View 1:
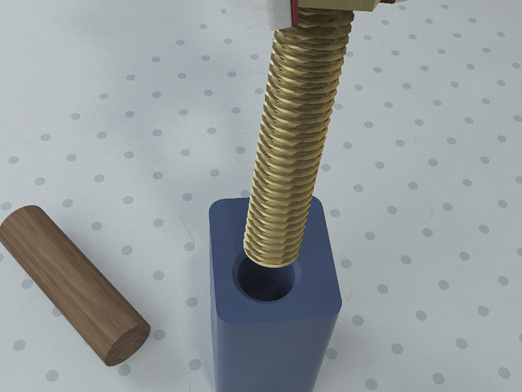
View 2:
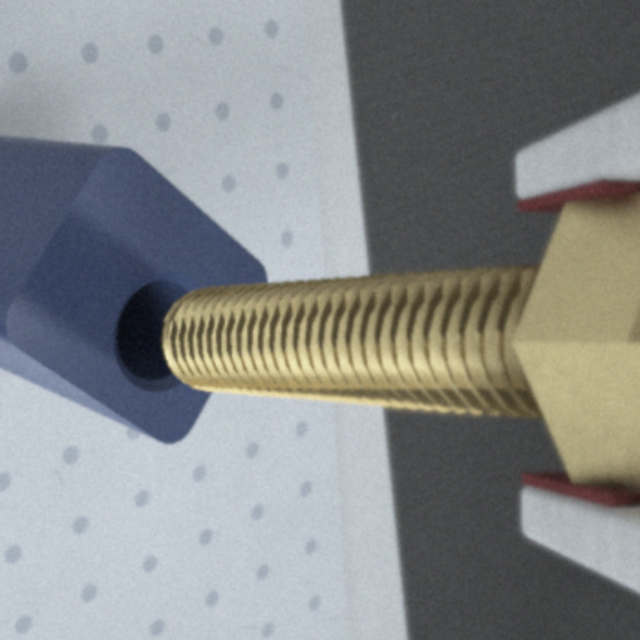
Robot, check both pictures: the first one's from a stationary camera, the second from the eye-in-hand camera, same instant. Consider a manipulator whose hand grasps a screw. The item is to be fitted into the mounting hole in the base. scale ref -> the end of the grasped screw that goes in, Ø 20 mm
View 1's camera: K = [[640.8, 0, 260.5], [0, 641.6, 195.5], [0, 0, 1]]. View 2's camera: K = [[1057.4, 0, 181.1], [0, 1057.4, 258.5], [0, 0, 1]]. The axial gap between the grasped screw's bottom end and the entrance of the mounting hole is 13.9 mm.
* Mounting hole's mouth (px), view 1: (266,272)
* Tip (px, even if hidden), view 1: (271,248)
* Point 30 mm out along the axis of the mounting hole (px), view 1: (272,225)
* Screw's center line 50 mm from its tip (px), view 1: (294,127)
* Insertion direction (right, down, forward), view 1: [-0.06, 0.60, 0.80]
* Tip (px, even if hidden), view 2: (204,338)
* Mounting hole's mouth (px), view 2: (164,332)
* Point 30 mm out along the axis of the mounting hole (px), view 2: (262,363)
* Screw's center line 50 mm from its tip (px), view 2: (374,339)
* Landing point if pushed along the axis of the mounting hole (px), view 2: (161,325)
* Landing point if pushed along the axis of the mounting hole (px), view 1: (268,268)
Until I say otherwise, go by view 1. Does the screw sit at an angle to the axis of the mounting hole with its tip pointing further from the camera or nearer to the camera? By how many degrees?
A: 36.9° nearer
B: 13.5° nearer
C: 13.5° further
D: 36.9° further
B
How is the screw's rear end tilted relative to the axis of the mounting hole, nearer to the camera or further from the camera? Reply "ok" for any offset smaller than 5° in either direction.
Further
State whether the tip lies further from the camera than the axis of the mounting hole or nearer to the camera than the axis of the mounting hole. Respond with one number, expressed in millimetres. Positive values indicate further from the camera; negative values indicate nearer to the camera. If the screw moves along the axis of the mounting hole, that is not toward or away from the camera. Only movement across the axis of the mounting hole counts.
1.6
